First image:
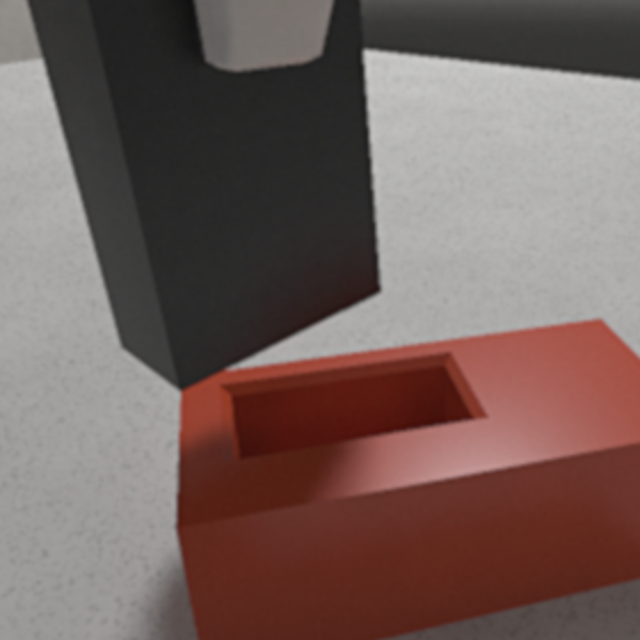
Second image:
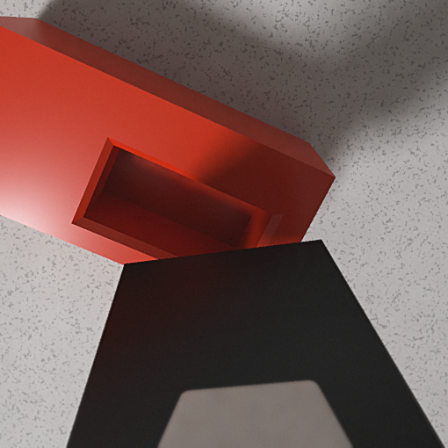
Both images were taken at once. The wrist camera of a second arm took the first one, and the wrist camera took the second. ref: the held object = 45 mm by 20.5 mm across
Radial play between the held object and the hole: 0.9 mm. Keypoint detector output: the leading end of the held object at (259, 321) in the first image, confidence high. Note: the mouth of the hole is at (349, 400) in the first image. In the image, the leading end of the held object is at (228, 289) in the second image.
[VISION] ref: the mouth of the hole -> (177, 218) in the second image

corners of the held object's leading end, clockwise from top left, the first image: (127, 350), (317, 268), (376, 295), (182, 391)
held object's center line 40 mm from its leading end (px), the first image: (224, 114)
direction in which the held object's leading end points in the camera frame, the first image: [0.02, 0.88, 0.48]
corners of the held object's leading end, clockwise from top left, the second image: (128, 264), (317, 241), (322, 314), (140, 337)
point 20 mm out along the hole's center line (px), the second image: (169, 254)
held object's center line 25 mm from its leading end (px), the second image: (236, 366)
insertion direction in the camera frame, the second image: [-0.01, -0.21, 0.98]
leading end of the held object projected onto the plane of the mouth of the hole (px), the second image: (226, 251)
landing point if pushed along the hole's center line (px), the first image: (268, 404)
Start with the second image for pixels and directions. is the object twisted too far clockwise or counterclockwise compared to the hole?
counterclockwise
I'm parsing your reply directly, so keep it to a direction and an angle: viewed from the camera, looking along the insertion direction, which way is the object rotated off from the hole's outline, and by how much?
counterclockwise 30.8°
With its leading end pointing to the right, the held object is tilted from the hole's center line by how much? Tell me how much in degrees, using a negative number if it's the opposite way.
-2.7
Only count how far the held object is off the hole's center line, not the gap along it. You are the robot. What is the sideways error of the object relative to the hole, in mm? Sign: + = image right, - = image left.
+14.1 mm
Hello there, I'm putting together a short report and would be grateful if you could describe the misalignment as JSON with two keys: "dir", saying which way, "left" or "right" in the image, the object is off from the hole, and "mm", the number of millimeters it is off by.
{"dir": "right", "mm": 14.1}
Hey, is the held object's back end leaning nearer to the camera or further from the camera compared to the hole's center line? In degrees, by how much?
nearer, 0.6 degrees
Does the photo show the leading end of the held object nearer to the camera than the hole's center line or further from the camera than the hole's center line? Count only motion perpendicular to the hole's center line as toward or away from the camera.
further
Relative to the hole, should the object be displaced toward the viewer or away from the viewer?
Toward the viewer
